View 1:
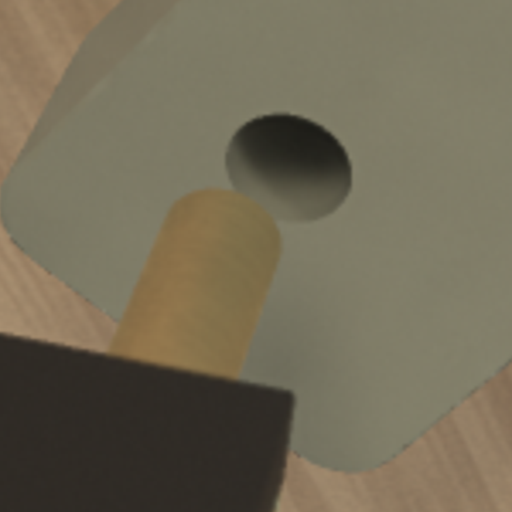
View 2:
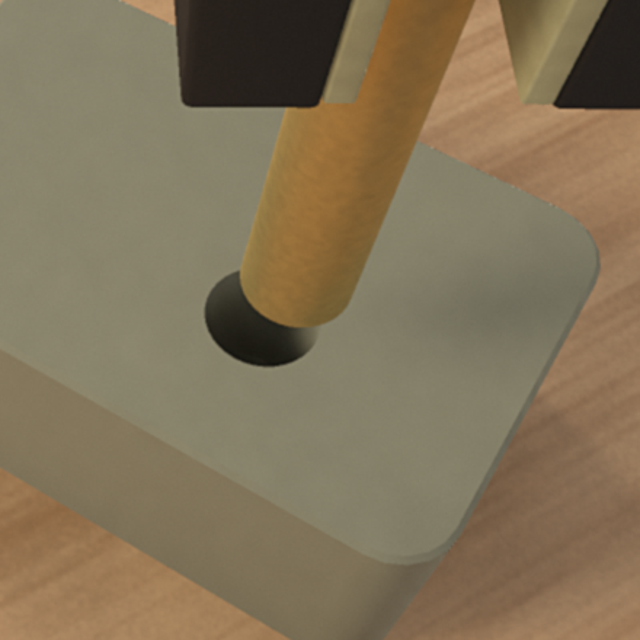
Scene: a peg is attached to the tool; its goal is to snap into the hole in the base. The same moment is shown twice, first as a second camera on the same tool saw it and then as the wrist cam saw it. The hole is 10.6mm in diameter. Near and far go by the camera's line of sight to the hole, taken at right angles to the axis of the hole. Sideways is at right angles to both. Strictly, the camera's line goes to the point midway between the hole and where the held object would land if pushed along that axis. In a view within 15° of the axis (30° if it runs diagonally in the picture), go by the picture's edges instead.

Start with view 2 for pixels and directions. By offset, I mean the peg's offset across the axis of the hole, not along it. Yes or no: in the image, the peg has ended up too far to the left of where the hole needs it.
No

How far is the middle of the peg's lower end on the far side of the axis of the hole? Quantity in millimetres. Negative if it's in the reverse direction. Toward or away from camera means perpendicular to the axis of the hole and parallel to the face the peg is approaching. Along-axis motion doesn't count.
-2.7

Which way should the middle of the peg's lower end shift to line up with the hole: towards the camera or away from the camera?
Away

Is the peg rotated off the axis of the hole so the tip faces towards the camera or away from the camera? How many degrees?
0°
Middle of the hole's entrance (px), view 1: (289, 169)
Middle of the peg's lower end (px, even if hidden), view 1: (224, 235)
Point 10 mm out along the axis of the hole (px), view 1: (266, 231)
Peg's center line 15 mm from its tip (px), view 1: (183, 339)
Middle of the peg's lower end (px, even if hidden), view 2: (295, 282)
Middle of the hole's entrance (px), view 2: (262, 316)
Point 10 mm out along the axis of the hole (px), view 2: (282, 256)
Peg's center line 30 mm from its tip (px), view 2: (380, 39)
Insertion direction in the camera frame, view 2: [0.01, 0.49, 0.87]
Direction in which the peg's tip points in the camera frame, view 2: [0.01, 0.49, 0.87]
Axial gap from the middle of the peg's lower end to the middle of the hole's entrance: 10.8 mm
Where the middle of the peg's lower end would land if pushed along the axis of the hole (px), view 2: (273, 346)
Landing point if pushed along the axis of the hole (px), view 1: (250, 167)
